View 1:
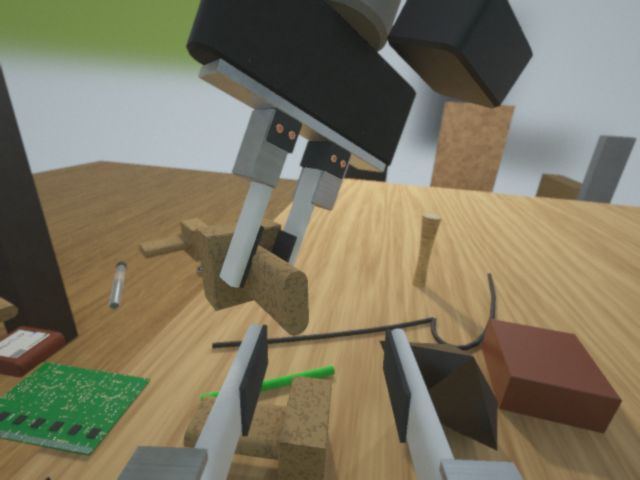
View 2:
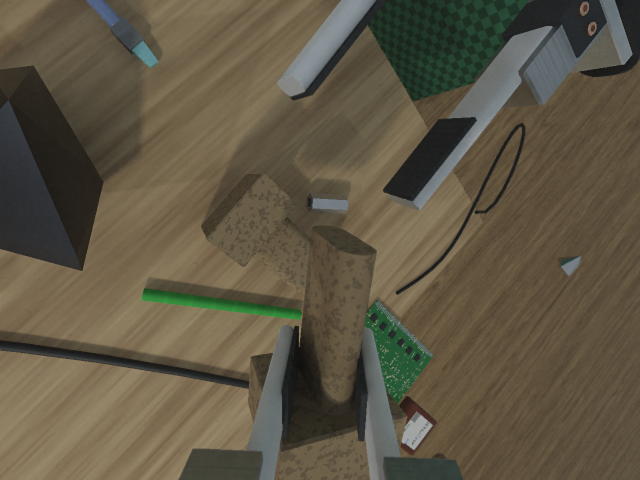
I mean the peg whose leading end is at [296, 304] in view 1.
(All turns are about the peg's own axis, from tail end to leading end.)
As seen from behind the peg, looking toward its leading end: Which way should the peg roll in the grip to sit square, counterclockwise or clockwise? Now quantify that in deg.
25° counterclockwise
